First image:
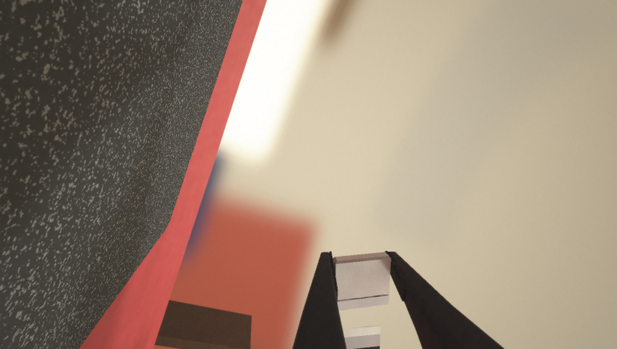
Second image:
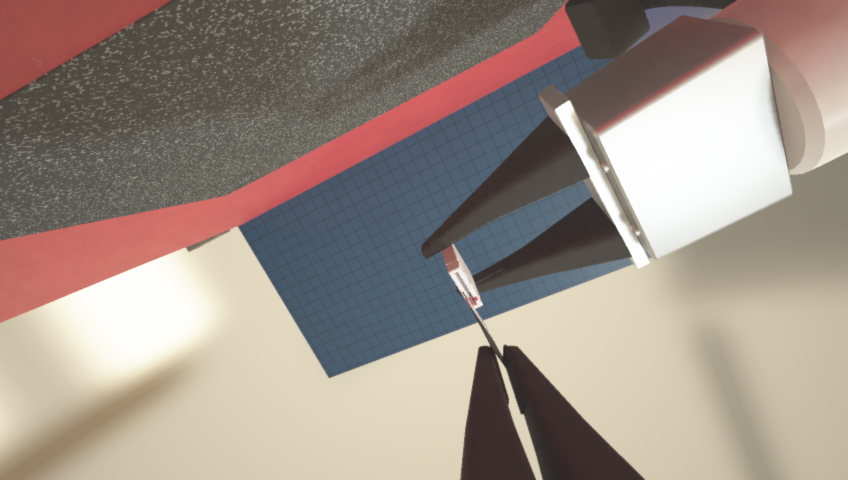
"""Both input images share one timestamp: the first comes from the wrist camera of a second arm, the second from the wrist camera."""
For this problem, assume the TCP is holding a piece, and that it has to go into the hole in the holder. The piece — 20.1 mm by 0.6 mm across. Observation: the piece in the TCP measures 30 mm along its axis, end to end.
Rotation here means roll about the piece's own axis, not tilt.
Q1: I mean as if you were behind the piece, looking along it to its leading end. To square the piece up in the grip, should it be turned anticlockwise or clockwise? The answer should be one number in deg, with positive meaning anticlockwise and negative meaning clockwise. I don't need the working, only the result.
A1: -30
